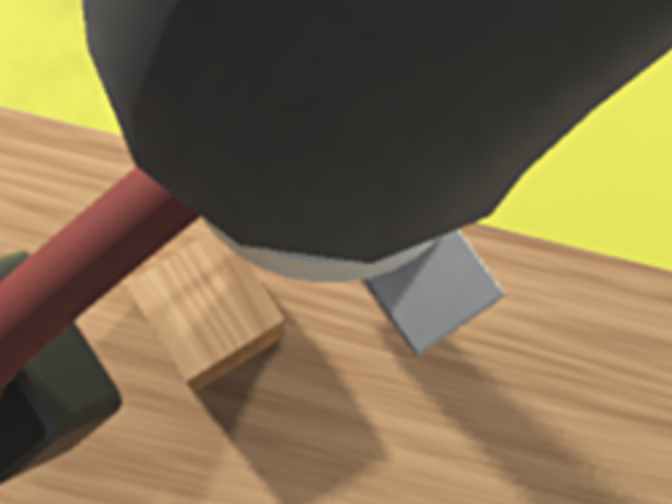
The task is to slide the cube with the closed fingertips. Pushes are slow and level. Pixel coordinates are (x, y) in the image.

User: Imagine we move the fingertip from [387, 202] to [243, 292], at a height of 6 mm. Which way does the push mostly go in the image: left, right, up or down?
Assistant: left

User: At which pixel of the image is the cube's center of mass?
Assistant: [207, 310]

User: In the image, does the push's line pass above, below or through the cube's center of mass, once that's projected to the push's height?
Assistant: Through it

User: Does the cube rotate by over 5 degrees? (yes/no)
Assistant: no
